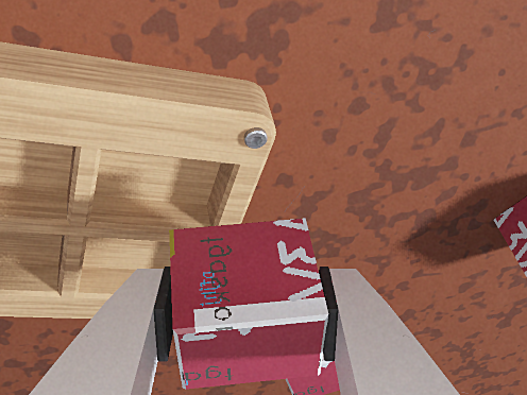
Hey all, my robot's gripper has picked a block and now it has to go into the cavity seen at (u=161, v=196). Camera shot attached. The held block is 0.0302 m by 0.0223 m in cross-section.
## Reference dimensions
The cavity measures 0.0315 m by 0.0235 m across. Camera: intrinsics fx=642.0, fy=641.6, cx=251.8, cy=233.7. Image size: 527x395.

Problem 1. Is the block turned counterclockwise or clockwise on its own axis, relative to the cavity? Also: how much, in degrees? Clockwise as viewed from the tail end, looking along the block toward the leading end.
counterclockwise, 17°
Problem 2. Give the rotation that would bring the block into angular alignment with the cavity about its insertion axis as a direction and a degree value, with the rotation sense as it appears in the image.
clockwise 17 deg
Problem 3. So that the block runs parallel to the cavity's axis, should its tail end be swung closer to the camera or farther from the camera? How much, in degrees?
farther, 1°
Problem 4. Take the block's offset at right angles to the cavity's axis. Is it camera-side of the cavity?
No.
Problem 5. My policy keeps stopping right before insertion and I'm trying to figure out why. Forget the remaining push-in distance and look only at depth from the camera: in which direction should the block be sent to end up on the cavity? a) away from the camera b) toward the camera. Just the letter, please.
b
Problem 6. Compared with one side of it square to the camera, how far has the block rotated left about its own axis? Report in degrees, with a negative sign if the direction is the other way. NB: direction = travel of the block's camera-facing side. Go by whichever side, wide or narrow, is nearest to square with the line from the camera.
-4
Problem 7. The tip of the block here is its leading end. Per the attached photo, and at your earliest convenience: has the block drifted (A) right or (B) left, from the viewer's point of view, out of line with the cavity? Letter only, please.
A
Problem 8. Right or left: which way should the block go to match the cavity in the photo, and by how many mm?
Left, 16.0 mm
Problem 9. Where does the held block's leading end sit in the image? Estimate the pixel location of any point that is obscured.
(238, 254)
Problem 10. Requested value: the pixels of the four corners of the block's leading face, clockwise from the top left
(172, 229), (301, 218), (296, 276), (180, 287)
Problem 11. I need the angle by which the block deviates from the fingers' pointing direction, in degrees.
22°
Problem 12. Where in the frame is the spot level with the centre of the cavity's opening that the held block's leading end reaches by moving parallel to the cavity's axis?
(227, 200)
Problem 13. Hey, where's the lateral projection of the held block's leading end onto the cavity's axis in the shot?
(167, 251)
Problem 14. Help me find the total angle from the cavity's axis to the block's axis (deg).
3°
